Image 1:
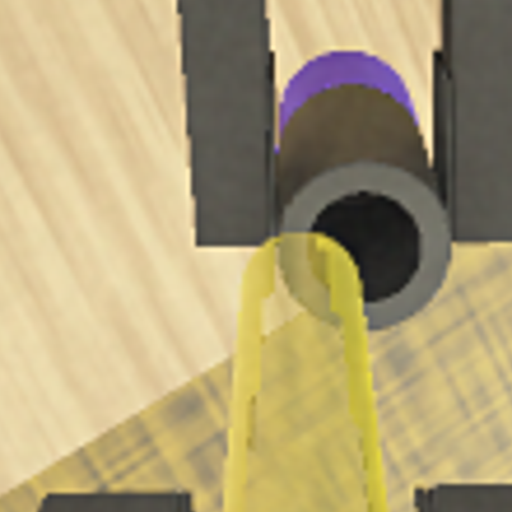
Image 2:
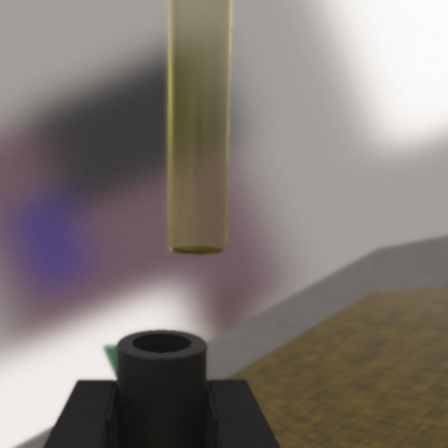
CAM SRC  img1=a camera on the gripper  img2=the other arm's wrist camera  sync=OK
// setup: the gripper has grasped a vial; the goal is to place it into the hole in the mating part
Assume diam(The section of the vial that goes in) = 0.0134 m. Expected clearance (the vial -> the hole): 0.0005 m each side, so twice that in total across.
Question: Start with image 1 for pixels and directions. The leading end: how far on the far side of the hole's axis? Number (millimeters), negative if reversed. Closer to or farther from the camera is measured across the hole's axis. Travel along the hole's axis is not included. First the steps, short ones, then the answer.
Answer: Image 1: leading end at (300, 287), hole at (364, 248)
Image 2: leading end at (196, 250), hole at (161, 342)
Let g be the gap along the axis, d the offset away from image 1's camera, and s the offset to the right in image 1
s ≈ -7.9 mm
In image 1 it looks 3.4 mm out along the axis: 0.27 g + 0.96 d + 0.06 s = 3.4
In image 2 it looks 21.1 mm out along the axis: 0.95 g + 0.32 d - 0.02 s = 21.1
Solving: g = 22.8 mm, d = -2.4 mm
Final answer: -2.4

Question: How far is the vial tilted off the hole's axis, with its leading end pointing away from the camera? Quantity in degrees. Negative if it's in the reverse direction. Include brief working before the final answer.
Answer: If it were straight, the vial would be seen about 17° from end-on
It's seen about 17° from end-on
Its rear end leans 17 - 17 = 0°
Final answer: 0
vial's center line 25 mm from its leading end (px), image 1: (301, 359)
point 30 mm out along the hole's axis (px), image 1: (374, 322)
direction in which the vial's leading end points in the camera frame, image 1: [0.00, -0.21, 0.98]
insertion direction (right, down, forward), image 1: [0.00, -0.21, 0.98]
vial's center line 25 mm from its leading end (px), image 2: (198, 138)
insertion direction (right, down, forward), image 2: [0.00, 0.98, 0.21]
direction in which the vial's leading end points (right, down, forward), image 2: [0.00, 0.98, 0.21]
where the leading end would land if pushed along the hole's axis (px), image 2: (195, 345)
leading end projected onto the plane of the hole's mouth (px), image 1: (299, 233)
